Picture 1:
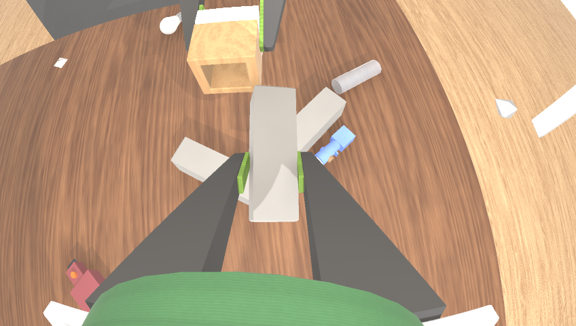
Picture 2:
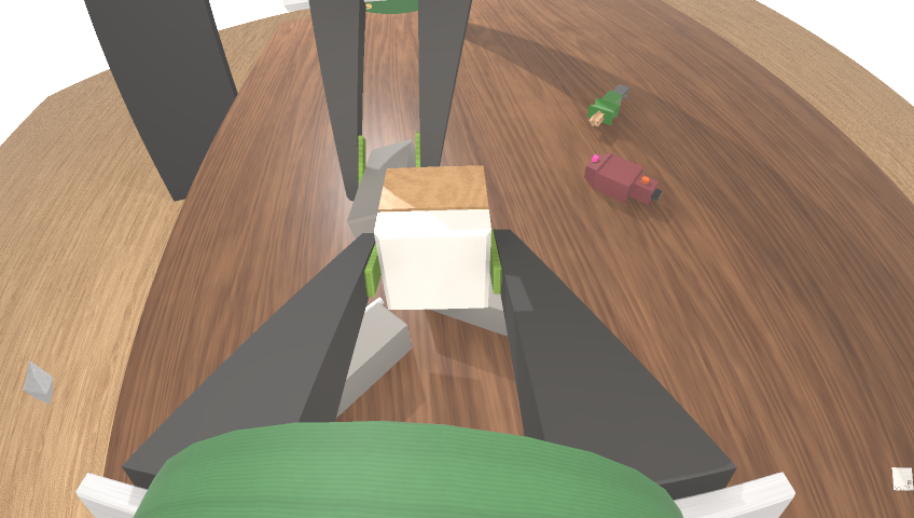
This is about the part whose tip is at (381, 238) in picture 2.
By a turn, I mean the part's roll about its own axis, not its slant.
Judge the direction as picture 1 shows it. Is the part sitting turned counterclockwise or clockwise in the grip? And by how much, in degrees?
13.0° clockwise
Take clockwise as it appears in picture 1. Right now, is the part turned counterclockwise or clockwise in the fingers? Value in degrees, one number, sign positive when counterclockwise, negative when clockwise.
-13.0
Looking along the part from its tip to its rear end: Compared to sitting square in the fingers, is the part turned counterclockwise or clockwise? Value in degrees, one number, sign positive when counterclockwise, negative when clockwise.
13.0
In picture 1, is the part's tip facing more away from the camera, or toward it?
Away
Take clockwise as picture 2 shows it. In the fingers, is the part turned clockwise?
No
